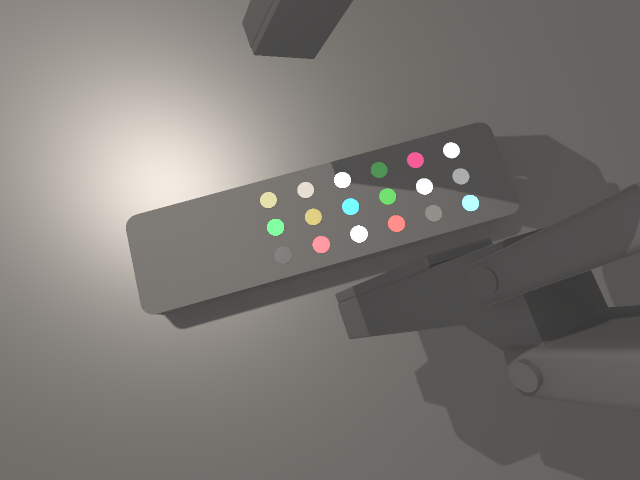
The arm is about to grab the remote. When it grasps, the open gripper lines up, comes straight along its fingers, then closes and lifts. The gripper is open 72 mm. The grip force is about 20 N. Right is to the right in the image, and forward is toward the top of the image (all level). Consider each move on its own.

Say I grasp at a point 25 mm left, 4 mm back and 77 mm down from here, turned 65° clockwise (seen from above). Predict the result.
A finger hits the remote on the way in.

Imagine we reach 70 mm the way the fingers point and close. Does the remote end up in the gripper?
Yes

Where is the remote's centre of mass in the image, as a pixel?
[322, 219]
